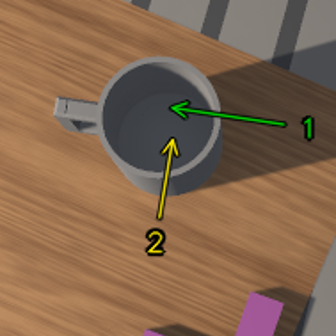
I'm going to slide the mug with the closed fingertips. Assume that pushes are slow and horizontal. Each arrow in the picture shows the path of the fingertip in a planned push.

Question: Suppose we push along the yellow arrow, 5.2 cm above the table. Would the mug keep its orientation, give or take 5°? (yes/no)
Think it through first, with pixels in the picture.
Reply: The push goes from (159, 218) to (172, 139).
In the picture, it goes mostly up.
The center of mass is at (154, 130). Projected to the push's height, it's at (152, 124).
The push's line passes right of the center of mass.
Pushing up, right of the center of mass, turns it counterclockwise.
Answer: no
